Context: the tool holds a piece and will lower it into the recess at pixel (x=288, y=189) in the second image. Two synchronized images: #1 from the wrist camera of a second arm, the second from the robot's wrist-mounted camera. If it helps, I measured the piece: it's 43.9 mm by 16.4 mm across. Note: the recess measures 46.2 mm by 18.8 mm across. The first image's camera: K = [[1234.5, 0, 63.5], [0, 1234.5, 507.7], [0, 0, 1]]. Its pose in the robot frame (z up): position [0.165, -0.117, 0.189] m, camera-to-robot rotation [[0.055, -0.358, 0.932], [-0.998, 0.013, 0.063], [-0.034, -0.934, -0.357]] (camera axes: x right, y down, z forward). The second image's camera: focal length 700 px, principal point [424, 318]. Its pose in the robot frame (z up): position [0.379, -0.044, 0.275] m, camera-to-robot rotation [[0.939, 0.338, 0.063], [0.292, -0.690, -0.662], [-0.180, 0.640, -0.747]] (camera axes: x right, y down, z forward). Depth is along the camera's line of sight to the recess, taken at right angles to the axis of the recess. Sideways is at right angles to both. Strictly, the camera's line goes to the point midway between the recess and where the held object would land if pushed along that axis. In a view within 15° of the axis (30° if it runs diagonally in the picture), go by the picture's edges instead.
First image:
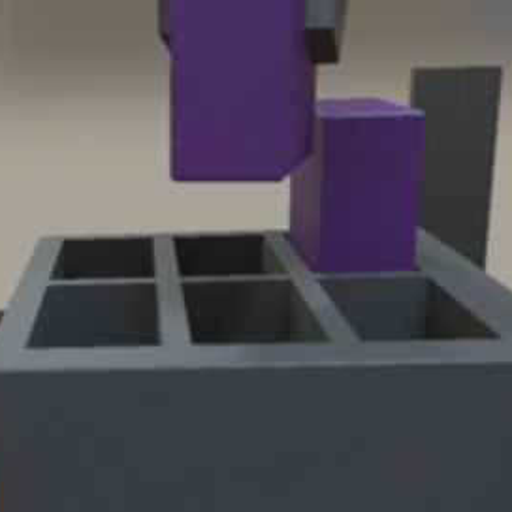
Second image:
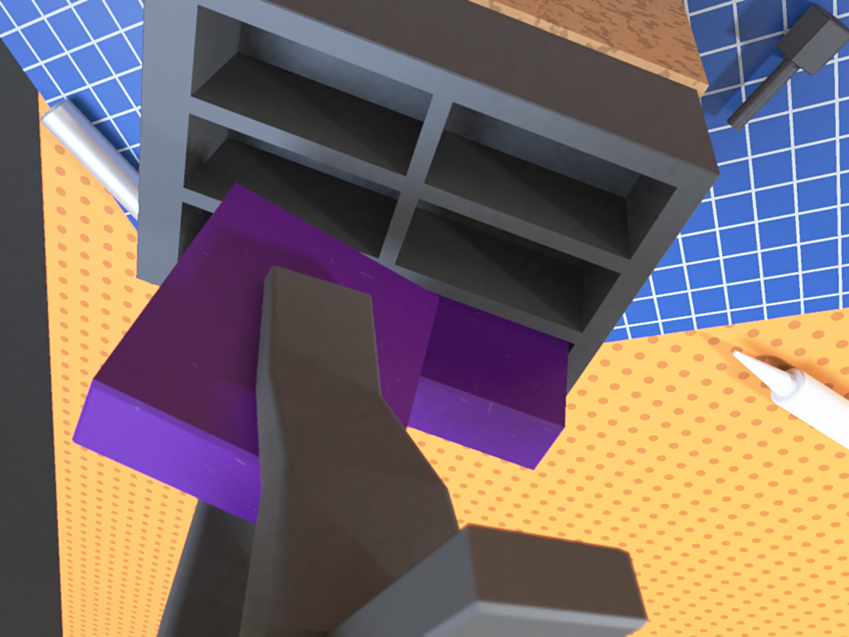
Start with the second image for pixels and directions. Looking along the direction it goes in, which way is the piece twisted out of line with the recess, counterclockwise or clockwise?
It's twisted 13° clockwise out of line.
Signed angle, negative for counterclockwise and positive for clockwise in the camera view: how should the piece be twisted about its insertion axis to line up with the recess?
-13°
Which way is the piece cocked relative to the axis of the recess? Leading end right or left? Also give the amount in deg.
1° left
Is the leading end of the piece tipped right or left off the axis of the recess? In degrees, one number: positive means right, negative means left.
-1
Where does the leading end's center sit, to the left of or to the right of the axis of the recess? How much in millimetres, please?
14.2 mm right
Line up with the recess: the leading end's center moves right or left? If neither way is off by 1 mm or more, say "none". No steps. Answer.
Left
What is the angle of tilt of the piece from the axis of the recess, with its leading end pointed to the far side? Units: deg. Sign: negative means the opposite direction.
0
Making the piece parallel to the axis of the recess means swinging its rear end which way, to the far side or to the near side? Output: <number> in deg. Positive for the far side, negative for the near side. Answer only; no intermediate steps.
0
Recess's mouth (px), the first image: [247, 308]
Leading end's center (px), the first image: [247, 168]
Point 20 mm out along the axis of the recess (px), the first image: [249, 172]
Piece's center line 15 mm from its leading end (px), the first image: [250, 67]
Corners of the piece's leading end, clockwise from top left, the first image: [174, 182], [221, 157], [308, 157], [280, 182]
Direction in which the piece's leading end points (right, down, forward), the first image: [0.02, 0.94, 0.35]
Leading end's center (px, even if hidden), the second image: [325, 267]
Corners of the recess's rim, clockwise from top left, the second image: [189, 113], [401, 191], [378, 258], [183, 187]
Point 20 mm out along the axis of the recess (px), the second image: [255, 241]
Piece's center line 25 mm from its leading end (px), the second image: [284, 354]
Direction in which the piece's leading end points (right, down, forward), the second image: [0.17, -0.65, 0.74]
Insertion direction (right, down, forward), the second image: [0.18, -0.64, 0.75]
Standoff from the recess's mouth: 19.2 mm
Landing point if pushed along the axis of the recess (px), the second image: [350, 216]
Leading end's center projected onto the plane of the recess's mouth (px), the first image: [245, 290]
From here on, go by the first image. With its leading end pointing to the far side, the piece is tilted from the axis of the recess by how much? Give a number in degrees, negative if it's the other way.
-1
